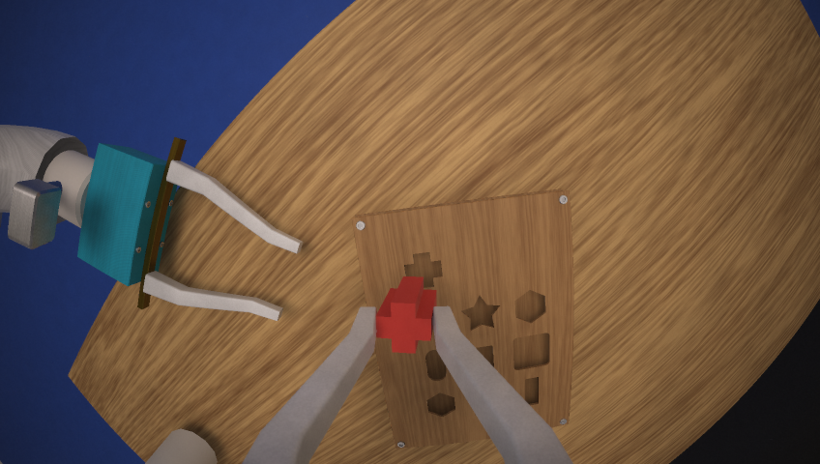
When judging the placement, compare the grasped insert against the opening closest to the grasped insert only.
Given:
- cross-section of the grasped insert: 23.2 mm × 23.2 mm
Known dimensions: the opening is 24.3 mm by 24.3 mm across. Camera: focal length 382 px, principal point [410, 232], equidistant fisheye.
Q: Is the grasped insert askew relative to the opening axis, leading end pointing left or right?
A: Right
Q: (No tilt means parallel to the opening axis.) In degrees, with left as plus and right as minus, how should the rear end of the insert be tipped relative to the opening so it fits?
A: -5°
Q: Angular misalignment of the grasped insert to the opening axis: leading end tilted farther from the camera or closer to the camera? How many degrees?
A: 1° closer
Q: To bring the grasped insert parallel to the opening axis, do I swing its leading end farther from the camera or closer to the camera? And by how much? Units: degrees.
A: 1° farther
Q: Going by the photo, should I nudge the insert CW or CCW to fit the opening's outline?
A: Nudge it 8° CCW.
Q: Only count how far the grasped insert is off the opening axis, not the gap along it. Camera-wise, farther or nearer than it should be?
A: Nearer
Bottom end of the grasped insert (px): [413, 298]
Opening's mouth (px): [423, 270]
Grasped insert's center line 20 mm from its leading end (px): [408, 314]
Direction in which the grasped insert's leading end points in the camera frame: [0.13, -0.20, 0.97]
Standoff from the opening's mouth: 63.0 mm
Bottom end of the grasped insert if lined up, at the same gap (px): [423, 305]
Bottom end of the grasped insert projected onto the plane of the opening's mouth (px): [416, 265]
